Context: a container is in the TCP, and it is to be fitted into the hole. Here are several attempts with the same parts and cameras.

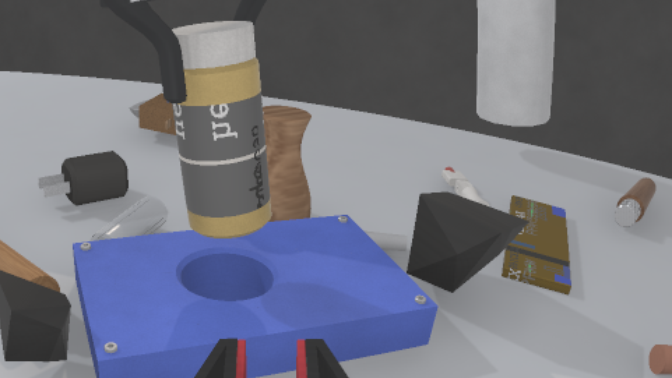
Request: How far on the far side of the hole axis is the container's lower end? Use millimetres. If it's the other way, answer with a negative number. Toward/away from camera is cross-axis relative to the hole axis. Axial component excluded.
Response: -0.2
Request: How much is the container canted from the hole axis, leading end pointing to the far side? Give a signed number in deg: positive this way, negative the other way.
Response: -2
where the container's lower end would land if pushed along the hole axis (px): [228, 272]

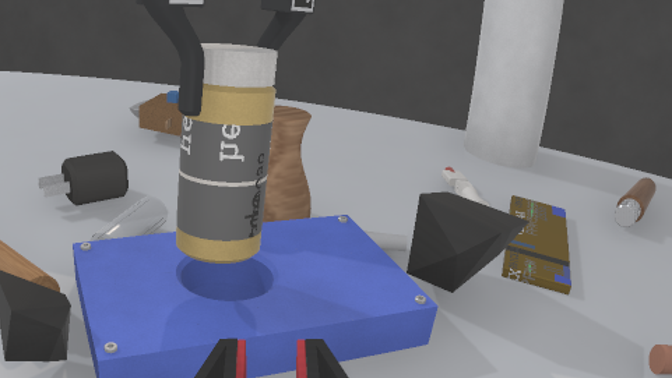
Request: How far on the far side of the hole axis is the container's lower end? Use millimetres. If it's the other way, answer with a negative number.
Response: -9.7
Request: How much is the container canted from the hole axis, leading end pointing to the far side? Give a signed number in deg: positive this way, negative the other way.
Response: -7
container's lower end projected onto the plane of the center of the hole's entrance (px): [216, 284]

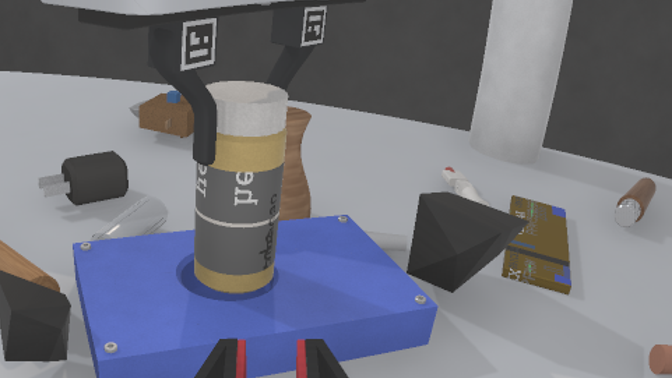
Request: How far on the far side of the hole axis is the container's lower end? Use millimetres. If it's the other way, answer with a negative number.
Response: -1.8
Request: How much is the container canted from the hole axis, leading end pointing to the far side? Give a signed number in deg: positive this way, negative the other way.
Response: 0
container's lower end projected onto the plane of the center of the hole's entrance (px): [233, 274]

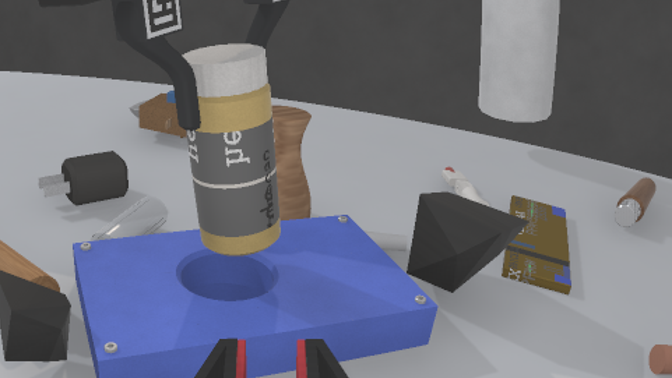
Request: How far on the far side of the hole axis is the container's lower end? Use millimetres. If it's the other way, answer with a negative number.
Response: 5.6
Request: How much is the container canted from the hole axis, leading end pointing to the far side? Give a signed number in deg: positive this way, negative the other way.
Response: 1
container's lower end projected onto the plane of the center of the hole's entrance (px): [239, 266]

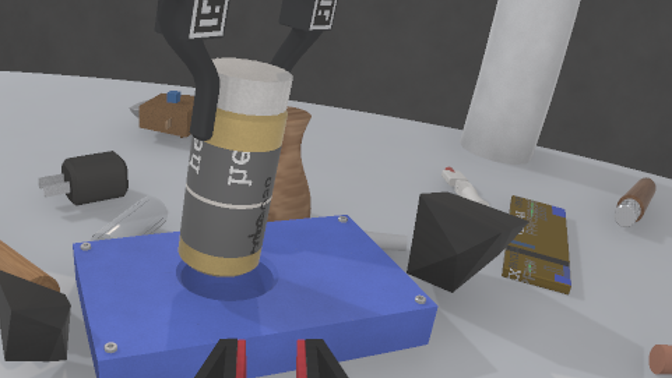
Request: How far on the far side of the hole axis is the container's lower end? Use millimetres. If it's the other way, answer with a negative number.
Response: -5.0
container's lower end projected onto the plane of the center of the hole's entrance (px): [217, 278]

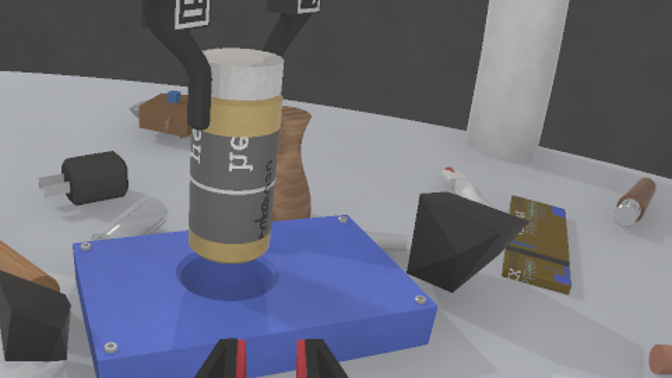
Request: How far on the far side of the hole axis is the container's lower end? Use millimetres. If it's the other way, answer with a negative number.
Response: 0.0
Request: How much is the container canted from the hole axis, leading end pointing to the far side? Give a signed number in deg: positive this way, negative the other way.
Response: 0
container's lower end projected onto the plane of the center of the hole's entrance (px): [227, 272]

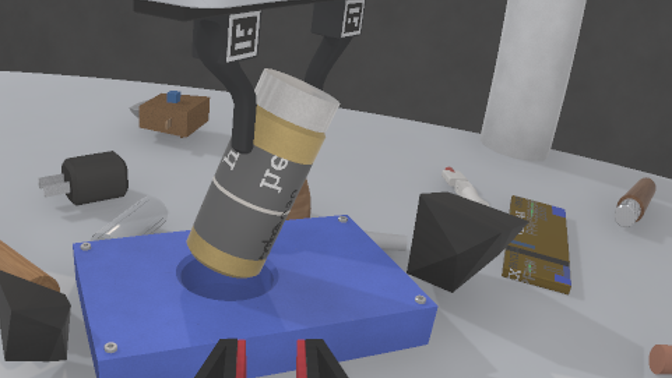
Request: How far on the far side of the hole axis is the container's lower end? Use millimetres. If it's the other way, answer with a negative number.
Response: 0.0
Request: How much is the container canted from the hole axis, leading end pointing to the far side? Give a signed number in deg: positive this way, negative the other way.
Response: -5
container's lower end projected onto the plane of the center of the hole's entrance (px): [221, 272]

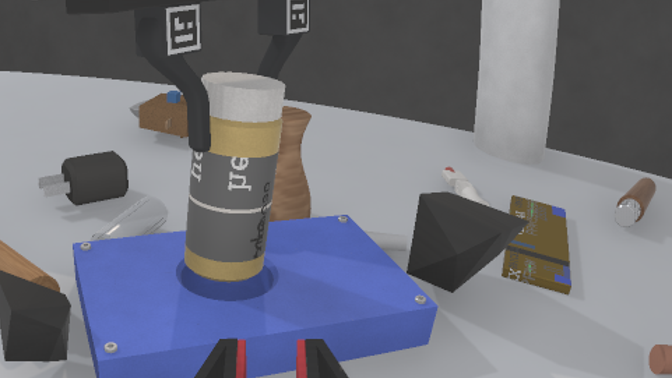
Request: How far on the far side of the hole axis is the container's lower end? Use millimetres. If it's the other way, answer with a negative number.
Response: 1.3
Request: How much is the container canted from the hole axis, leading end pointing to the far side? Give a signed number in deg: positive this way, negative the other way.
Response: -3
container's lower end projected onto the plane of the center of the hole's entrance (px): [223, 270]
